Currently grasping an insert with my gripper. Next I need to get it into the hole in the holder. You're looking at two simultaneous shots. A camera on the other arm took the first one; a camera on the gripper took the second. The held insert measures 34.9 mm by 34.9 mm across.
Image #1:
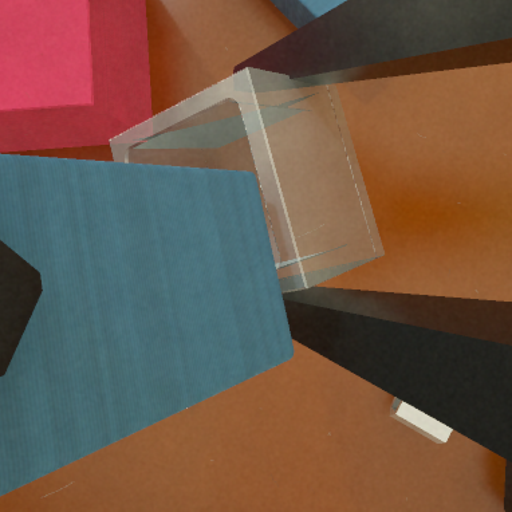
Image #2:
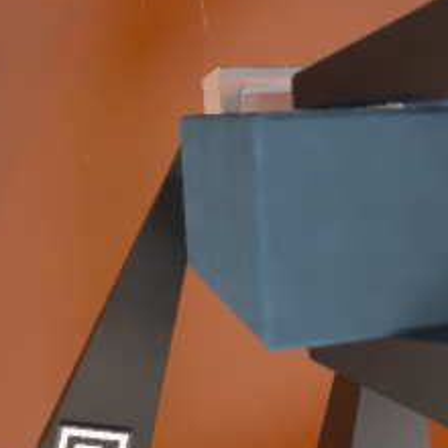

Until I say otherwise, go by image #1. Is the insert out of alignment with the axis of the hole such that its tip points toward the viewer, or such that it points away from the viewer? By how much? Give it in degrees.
1° away
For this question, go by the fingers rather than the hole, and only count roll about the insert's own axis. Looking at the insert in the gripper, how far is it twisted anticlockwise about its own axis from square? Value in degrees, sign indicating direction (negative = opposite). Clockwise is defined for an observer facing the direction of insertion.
0
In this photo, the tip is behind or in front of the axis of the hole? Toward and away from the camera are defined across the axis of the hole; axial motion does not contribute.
In front
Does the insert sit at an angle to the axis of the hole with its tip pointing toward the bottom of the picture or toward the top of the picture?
Down
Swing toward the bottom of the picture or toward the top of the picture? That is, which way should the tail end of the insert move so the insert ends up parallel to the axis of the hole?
Down
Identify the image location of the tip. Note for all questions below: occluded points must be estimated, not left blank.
[208, 277]
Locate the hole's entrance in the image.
[194, 204]
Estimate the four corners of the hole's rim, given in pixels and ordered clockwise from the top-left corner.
[124, 151], [235, 97], [281, 269], [159, 298]
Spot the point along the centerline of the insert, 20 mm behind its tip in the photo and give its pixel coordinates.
[129, 292]
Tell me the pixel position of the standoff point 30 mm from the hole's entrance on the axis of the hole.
[75, 220]
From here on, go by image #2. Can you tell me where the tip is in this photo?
[258, 187]
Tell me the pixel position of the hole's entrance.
[317, 159]
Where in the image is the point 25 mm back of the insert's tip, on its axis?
[288, 197]
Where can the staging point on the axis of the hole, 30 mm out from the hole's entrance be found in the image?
[350, 162]
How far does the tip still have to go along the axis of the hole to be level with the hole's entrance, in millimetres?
7.4 mm
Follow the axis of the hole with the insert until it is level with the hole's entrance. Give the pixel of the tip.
[253, 185]
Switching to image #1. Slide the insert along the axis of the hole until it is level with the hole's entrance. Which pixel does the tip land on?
[231, 270]
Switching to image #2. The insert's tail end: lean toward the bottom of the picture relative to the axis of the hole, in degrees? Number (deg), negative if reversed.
1
